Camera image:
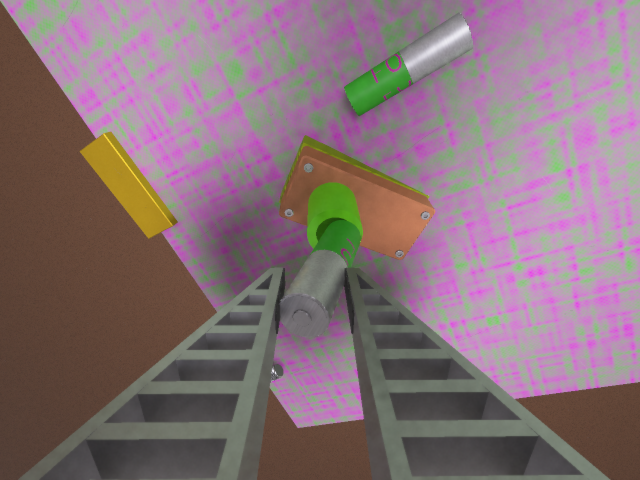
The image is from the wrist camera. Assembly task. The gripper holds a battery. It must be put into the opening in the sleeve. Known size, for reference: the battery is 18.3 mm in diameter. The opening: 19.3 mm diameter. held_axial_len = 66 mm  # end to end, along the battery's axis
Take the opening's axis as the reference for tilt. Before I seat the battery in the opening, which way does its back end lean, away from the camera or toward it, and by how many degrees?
Toward the camera, by 9 degrees.

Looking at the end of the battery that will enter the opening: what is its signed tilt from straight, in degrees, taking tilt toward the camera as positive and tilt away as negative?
-9°

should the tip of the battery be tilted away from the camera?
no

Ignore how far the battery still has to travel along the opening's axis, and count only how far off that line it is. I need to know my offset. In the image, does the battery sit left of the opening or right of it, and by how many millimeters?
Right of it, 3.9 mm

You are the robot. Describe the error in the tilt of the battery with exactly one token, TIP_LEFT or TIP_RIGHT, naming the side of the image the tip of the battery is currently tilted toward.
TIP_RIGHT

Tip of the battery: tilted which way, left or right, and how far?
15° to the right
